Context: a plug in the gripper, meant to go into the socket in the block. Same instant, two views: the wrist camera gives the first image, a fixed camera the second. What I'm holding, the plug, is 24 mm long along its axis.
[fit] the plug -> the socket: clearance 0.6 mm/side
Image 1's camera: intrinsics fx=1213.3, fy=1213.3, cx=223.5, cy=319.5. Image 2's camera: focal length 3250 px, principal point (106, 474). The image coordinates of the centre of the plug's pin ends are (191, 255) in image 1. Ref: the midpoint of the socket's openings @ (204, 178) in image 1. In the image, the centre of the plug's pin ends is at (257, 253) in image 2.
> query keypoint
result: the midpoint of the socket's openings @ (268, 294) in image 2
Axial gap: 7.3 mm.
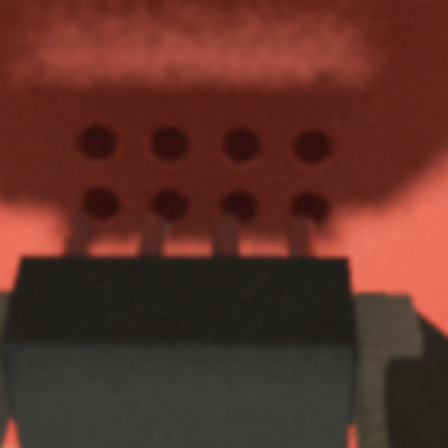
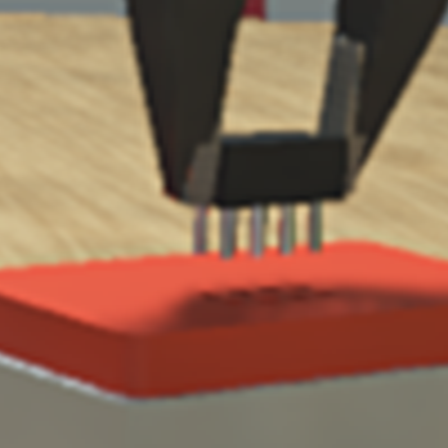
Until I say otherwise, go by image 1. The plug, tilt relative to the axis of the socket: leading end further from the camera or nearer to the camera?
nearer

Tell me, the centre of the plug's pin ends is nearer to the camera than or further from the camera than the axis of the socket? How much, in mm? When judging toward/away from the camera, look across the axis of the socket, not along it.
further, 5.7 mm

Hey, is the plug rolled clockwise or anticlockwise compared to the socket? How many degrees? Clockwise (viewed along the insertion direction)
anticlockwise, 1.0°
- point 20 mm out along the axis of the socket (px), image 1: (198, 281)
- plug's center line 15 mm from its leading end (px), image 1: (185, 345)
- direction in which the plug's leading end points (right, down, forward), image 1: [0.02, -0.65, 0.76]
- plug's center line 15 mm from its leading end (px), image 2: (260, 180)
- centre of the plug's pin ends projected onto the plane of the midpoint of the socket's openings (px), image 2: (254, 288)
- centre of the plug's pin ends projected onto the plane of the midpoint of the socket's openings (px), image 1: (193, 220)

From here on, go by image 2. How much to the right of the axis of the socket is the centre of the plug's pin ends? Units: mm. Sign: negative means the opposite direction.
-2.8

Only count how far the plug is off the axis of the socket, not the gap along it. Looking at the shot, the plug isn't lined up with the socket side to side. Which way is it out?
Left
